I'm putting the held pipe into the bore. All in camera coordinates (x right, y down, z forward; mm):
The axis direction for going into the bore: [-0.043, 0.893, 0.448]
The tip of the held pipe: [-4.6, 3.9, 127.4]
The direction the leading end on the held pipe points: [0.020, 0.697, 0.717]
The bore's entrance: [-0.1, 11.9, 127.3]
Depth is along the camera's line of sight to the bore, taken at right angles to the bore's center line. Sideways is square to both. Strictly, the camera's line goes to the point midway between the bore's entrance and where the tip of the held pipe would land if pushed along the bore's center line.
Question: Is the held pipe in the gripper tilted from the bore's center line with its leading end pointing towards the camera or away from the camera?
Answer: Away

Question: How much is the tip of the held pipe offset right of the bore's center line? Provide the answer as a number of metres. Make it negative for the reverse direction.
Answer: -0.005

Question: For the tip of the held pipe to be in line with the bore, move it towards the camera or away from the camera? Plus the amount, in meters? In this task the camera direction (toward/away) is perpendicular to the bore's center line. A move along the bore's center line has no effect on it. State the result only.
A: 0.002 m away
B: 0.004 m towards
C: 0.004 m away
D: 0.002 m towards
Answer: B

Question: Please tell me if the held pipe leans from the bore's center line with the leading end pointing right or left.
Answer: Right
